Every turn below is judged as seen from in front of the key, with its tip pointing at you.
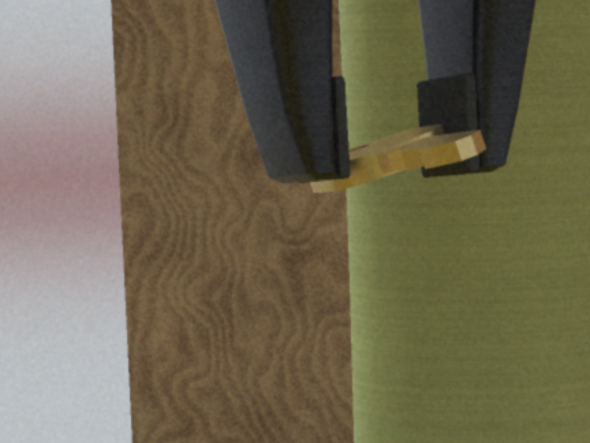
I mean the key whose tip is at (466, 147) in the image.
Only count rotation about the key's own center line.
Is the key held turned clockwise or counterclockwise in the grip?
counterclockwise
